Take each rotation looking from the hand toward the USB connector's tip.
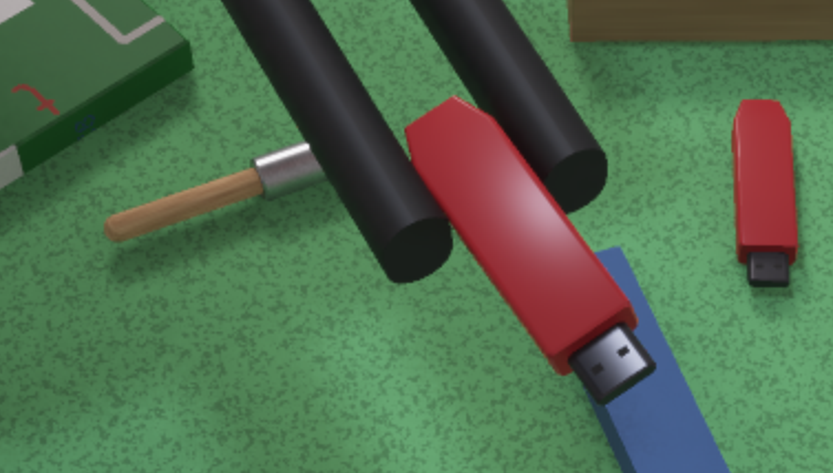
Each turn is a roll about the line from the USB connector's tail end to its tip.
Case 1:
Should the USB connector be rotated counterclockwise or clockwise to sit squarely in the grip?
Counterclockwise
